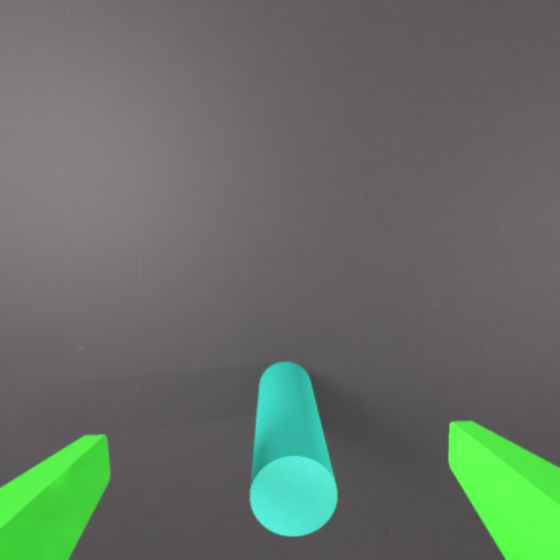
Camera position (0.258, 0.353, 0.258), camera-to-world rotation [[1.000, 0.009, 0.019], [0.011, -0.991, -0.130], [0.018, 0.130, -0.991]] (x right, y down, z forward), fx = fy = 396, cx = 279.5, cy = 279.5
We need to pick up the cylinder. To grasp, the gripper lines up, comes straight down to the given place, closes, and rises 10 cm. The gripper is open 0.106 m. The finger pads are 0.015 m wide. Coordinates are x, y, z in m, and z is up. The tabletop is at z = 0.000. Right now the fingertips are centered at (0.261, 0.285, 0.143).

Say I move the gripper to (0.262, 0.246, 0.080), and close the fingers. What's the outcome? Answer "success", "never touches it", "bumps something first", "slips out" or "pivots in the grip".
success

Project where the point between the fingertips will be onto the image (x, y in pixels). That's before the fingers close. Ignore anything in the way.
(278, 451)

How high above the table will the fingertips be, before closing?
0.080 m

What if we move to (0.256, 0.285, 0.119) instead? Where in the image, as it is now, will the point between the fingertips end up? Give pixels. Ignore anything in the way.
(266, 413)

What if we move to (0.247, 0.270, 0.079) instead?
(248, 405)
